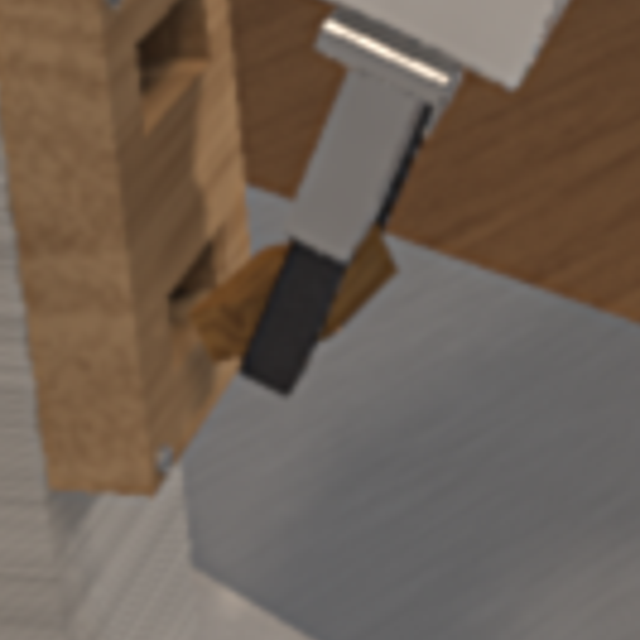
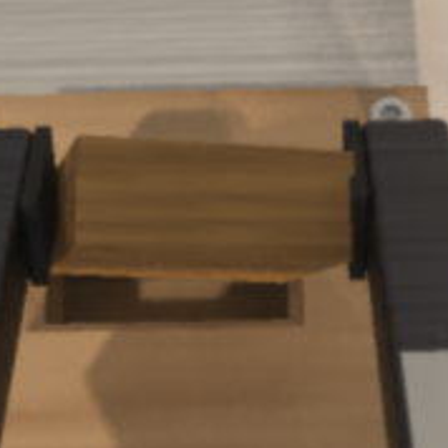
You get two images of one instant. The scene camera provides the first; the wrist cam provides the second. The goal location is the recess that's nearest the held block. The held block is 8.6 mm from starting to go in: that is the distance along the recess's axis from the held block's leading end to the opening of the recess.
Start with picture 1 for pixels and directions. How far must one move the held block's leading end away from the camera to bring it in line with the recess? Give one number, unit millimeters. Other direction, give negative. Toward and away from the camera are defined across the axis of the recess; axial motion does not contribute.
0.3
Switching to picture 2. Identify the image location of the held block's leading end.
x=167, y=230
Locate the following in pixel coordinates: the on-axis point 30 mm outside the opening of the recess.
x=149, y=149
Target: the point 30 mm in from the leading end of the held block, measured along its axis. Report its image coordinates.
x=215, y=200
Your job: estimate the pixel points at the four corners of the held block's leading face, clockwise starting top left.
x=51, y=176, x=284, y=189, x=282, y=282, x=47, y=272
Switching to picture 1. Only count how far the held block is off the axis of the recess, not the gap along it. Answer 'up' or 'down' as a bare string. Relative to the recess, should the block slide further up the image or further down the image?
up
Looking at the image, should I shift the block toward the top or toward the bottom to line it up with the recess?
Shift it toward the top of the image.
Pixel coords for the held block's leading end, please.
x=237, y=304
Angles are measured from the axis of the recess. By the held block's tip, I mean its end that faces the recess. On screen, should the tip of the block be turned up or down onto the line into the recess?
up
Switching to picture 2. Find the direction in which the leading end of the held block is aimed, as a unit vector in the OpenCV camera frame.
[-0.21, 0.12, 0.97]
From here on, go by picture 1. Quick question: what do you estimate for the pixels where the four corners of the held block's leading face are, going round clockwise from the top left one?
x=187, y=312, x=262, y=247, x=285, y=296, x=212, y=363
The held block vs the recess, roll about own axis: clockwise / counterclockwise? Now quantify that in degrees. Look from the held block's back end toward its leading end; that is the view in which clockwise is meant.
0°
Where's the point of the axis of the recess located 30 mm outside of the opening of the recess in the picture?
x=336, y=304
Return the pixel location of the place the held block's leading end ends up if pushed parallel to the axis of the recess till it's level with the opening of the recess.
x=198, y=302
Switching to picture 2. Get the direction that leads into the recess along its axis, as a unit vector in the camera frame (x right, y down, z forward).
[0.03, 0.48, 0.88]
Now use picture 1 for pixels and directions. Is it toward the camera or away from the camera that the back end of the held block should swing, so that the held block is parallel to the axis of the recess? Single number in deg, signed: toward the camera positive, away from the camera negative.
-22
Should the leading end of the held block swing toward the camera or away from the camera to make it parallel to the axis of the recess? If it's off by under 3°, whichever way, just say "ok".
toward
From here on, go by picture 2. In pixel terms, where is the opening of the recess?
x=165, y=267
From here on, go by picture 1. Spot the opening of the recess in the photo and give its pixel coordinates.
x=199, y=296
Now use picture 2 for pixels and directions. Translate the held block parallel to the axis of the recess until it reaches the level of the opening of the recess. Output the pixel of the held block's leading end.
x=172, y=260
